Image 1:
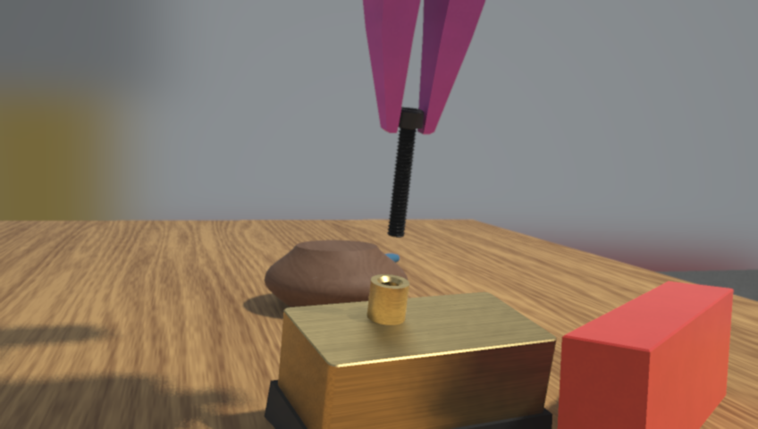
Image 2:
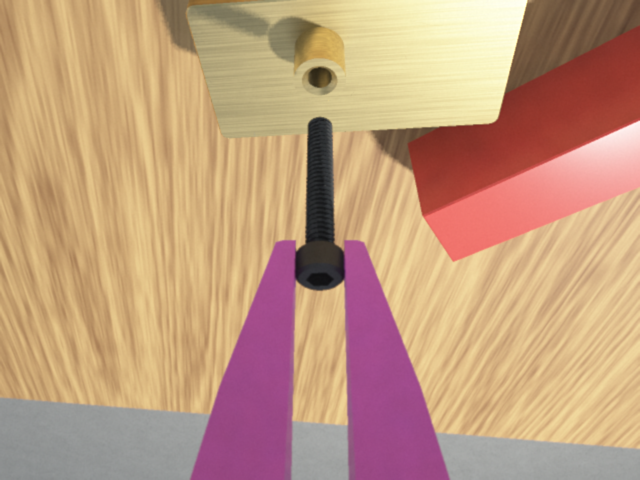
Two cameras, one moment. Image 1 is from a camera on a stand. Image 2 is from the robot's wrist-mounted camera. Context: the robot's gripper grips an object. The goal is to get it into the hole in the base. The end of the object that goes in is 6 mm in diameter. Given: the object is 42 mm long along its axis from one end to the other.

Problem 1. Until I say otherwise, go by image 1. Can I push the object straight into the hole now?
Yes. It's lined up and straight, so push it straight in.
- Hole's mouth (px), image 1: (390, 281)
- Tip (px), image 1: (395, 235)
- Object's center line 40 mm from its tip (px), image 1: (409, 115)
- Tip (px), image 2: (320, 125)
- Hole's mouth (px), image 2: (319, 81)
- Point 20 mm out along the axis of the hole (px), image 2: (320, 136)
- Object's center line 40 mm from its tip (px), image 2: (320, 269)
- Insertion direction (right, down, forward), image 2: [0.00, -0.80, 0.59]
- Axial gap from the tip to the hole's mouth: 16.4 mm
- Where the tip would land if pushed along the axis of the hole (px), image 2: (319, 81)
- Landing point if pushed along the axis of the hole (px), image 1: (390, 281)
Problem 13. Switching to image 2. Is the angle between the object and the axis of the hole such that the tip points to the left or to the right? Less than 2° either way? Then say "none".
none
